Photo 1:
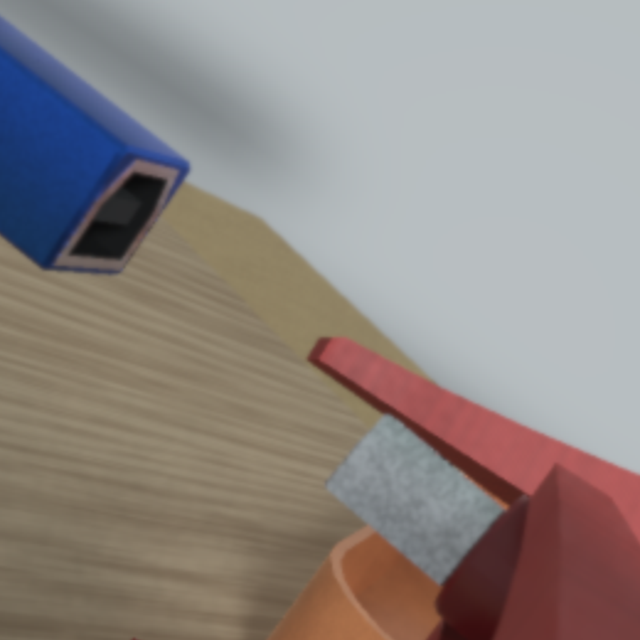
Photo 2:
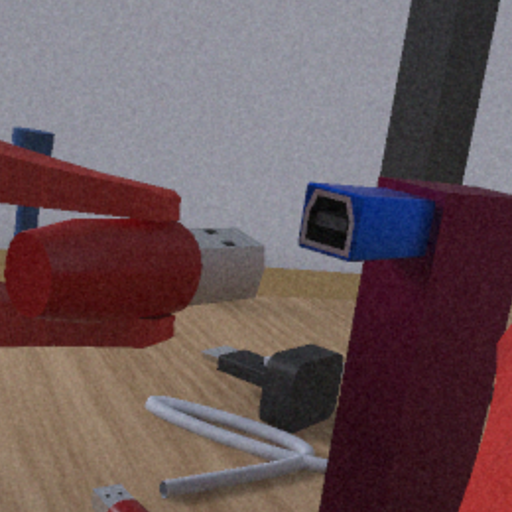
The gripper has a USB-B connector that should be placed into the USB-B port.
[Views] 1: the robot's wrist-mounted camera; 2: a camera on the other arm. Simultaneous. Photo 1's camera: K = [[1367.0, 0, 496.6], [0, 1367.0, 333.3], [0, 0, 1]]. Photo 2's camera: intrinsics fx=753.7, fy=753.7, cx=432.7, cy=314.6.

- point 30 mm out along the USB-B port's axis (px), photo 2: (190, 220)
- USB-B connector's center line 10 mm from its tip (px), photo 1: (459, 533)
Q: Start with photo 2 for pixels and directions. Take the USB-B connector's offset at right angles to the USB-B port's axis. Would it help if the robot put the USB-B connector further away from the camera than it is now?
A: Yes
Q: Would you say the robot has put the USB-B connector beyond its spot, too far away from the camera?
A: No
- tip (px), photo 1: (362, 452)
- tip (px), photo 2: (244, 260)
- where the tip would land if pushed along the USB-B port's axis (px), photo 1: (127, 264)
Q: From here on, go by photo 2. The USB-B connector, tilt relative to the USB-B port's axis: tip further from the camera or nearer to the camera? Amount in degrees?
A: 2° nearer
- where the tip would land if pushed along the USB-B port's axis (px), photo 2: (351, 254)
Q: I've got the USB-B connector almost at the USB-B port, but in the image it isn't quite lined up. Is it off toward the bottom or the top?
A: bottom
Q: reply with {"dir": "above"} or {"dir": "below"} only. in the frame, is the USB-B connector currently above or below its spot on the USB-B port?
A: {"dir": "below"}
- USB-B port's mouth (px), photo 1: (123, 216)
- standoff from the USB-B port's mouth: 25.0 mm
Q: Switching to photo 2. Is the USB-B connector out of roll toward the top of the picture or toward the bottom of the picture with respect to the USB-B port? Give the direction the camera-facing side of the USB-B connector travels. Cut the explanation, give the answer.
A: down
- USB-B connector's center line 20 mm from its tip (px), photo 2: (116, 269)
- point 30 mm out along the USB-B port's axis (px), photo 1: (424, 455)
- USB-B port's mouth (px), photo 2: (328, 221)
